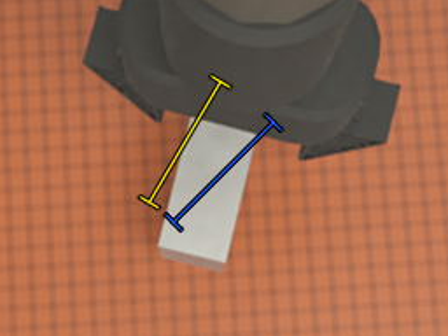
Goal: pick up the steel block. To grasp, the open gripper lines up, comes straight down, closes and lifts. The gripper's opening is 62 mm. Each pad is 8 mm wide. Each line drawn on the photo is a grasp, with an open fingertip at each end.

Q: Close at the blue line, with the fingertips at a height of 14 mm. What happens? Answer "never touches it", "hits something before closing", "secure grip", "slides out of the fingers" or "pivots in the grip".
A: hits something before closing
